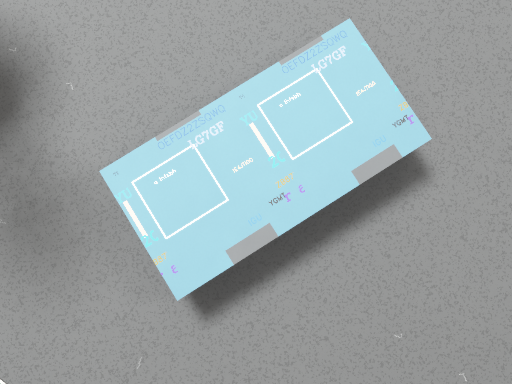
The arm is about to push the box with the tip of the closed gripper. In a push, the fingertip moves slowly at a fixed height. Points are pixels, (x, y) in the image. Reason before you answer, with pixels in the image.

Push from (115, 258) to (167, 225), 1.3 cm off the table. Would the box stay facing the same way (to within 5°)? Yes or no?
Center of mass: (265, 160)
Looking along the push, its line passes 0.1 cm right of the center of mass.
That leaves almost no lever to turn it.
Answer: Yes
